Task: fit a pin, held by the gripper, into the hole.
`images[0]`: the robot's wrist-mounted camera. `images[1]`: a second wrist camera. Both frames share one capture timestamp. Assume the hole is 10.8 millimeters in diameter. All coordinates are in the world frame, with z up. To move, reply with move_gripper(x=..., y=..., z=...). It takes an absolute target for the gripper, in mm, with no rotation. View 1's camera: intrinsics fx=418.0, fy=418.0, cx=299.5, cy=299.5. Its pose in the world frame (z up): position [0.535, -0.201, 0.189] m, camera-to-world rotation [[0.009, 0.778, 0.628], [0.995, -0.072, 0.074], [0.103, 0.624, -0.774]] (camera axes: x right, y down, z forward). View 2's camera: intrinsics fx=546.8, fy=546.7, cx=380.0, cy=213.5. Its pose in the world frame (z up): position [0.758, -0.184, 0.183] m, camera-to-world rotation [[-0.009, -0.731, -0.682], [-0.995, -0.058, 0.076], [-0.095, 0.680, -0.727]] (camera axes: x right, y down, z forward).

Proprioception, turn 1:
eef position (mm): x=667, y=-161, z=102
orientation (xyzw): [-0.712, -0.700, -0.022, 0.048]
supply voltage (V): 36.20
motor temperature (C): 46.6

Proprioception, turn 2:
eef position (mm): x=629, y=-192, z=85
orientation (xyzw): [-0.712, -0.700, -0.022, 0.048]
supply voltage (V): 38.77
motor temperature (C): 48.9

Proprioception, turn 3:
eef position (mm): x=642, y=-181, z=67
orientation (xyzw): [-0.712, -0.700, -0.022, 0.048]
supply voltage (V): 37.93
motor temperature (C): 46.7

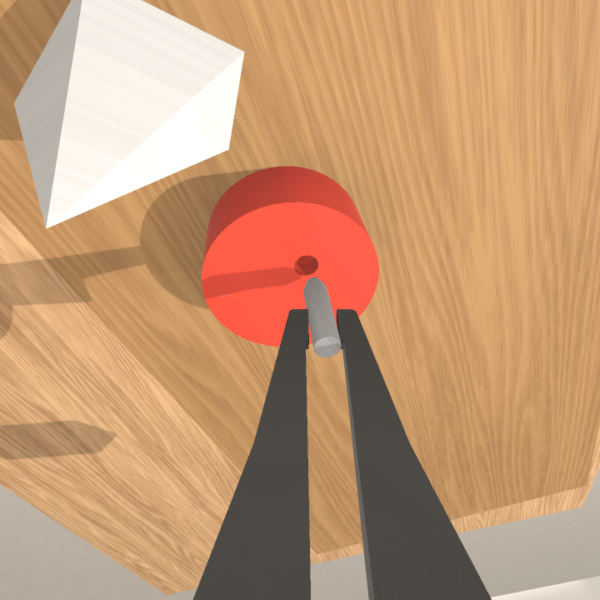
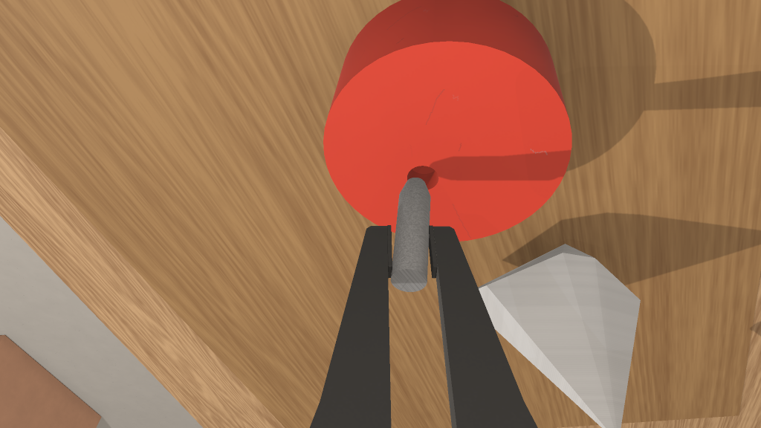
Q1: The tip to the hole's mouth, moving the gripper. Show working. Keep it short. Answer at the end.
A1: Now at x=642, y=-181, z=67
Move by x=-4, y=-2, z=-8
x: 642 - 4 = 638
y: -181 - 2 = -183
z: 67 - 8 = 59
So: move_gripper(x=638, y=-183, z=59)
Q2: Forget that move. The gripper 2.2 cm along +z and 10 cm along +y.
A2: move_gripper(x=642, y=-81, z=89)
